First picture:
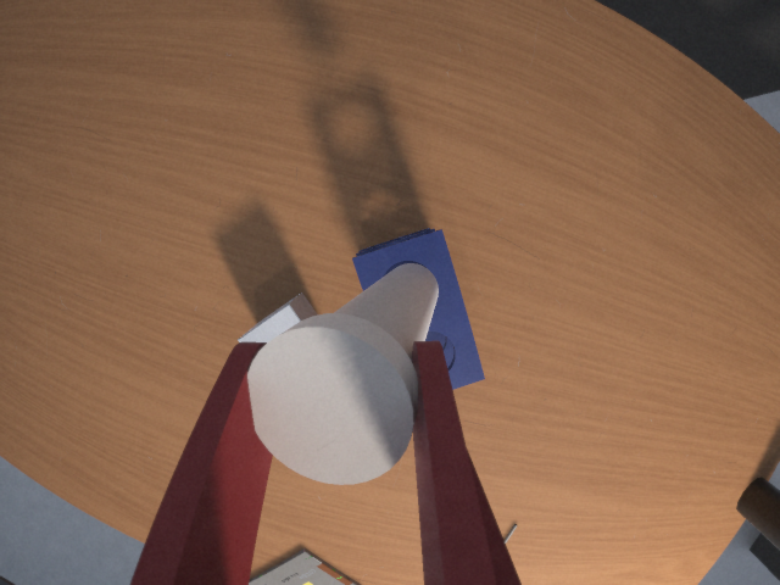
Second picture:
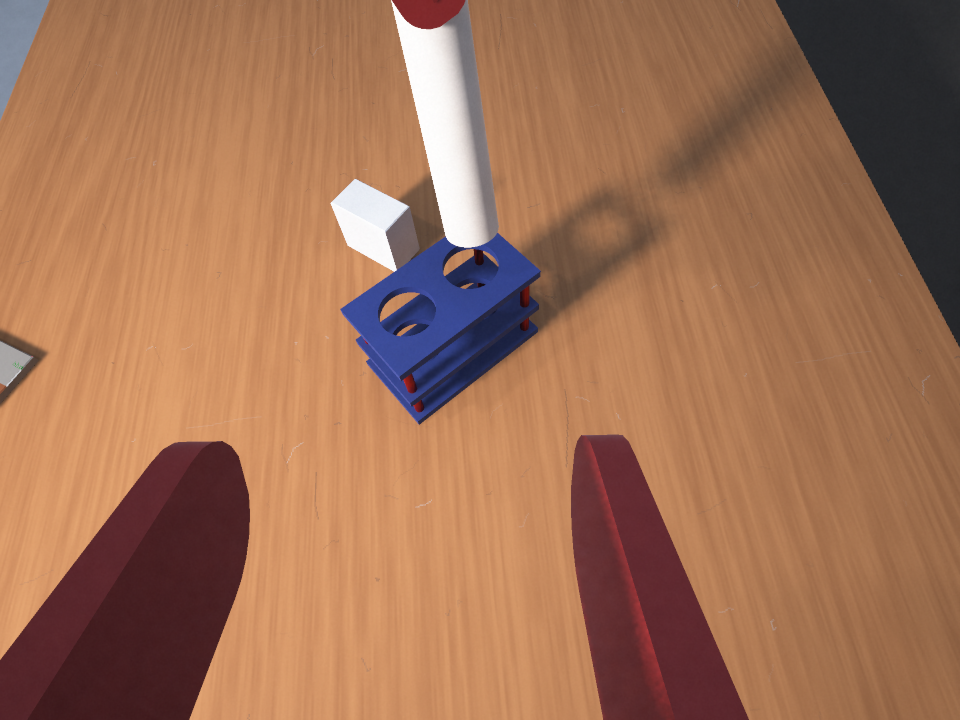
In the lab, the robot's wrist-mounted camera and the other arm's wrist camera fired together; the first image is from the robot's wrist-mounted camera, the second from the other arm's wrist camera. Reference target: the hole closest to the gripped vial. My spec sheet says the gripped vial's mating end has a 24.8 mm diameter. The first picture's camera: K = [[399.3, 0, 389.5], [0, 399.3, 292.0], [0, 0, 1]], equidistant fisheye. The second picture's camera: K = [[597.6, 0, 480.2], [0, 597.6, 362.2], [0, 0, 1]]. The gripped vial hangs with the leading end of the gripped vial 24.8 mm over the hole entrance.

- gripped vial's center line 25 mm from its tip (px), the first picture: (403, 300)
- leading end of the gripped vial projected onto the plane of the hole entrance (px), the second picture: (475, 263)
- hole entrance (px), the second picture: (470, 265)
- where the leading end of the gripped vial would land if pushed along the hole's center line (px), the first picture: (408, 282)
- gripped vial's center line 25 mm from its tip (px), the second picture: (463, 184)

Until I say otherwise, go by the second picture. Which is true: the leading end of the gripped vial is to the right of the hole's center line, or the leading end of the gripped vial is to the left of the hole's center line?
right
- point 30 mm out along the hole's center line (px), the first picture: (412, 298)
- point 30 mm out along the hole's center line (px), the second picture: (465, 225)
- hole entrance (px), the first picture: (408, 287)
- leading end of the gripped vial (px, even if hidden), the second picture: (472, 230)

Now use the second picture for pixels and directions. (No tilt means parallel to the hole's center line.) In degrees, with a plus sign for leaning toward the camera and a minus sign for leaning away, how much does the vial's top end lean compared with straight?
-10°

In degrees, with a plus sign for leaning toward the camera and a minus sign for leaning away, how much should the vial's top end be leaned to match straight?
+10°
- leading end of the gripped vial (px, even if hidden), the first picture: (411, 290)
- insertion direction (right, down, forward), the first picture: [-0.02, -0.17, 0.98]
